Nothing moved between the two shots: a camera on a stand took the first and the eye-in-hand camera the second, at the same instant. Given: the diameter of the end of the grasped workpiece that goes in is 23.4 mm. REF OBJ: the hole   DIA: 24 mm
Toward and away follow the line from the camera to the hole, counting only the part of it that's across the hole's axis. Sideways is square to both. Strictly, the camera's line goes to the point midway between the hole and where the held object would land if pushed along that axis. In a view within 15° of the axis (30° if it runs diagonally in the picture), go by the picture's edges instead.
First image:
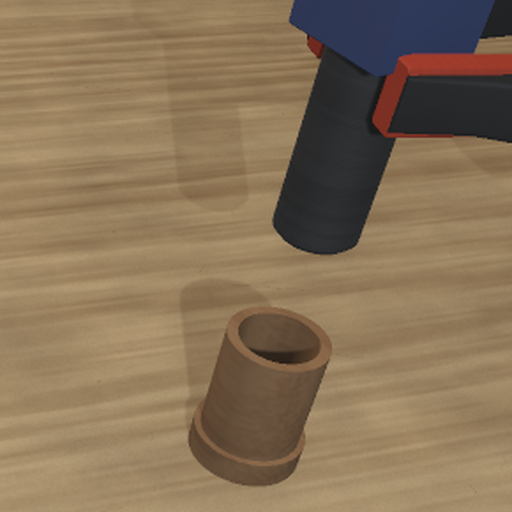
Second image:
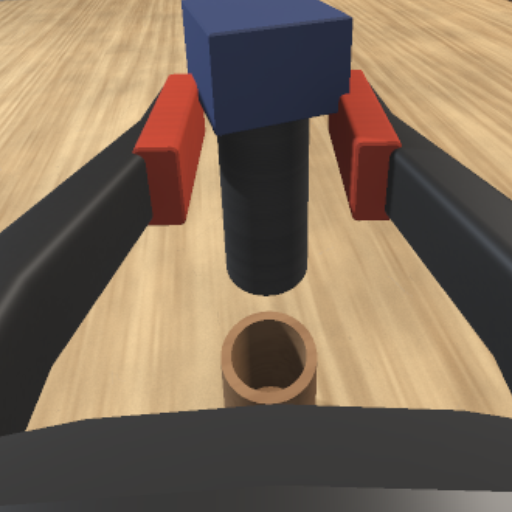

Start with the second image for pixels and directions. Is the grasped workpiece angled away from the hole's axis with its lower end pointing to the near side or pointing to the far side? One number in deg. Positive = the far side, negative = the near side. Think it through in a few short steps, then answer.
Lower end at (267, 267)
50 mm back along its center line: (262, 114)
If it were straight, that would be at (262, 113)
The difference has a component of 0.0 px to the near side
At about 1.89 px/mm, that's 0.0 / 1.89 = 0.0 mm
Its top leans asin(0.0 / 50) = 0° that way
Answer: 0
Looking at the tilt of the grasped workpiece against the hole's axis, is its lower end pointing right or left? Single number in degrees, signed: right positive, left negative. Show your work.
Lower end at (267, 267)
50 mm back along its center line: (262, 114)
If it were straight, that would be at (262, 113)
The difference has a component of 0.2 px left
At about 4.0 px/mm, that's 0.2 / 4.0 = 0.0 mm
Its top leans asin(0.0 / 50) = 0° that way
Answer: 0
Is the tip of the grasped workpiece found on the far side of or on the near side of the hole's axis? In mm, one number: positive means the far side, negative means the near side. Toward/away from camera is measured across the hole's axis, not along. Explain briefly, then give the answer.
The second image: lower end at (267, 267), hole at (268, 353)
The first image: lower end at (313, 234), hole at (279, 338)
Let g be the gap along the axis, d the offset away from the second image's camera, and s the offset to the right in the second image
s ≈ 0.2 mm
In the second image it looks 21.0 mm out along the axis: 0.59 g + 0.81 d = 21.0
In the first image it looks 29.2 mm out along the axis: 0.82 g - 0.3 d + 0.49 s = 29.2
Solving: g = 35.5 mm, d = 0.1 mm
Answer: 0.1
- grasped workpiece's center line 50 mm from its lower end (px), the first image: (371, 61)
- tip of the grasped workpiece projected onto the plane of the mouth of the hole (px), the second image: (269, 353)
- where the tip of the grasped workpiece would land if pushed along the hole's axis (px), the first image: (279, 337)
